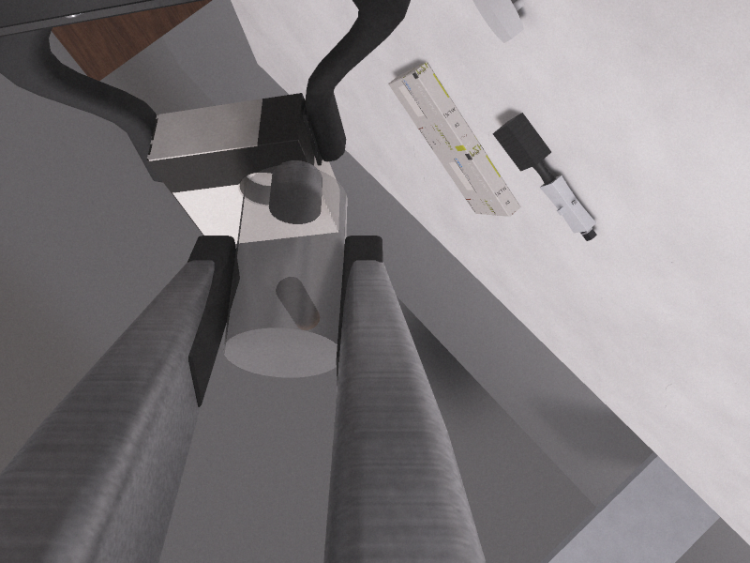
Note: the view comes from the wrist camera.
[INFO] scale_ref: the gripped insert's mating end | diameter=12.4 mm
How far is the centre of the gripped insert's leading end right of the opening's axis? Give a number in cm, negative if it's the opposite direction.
0.8
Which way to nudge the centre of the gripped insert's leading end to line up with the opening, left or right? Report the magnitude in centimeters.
0.8 cm left
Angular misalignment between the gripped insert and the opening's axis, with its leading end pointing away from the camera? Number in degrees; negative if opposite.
1
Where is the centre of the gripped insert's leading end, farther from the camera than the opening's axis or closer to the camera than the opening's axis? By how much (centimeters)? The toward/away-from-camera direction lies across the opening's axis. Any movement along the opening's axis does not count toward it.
1.6 cm closer
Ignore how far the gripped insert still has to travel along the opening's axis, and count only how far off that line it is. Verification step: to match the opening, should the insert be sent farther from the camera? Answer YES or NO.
YES
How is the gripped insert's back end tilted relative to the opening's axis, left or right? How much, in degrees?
0°
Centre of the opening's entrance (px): (266, 190)
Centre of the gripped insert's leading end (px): (297, 176)
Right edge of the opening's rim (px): (292, 193)
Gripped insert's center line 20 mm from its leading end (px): (292, 243)
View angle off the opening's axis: 53°
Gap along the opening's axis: 0.7 cm
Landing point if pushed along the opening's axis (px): (299, 155)
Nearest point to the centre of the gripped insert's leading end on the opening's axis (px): (263, 210)
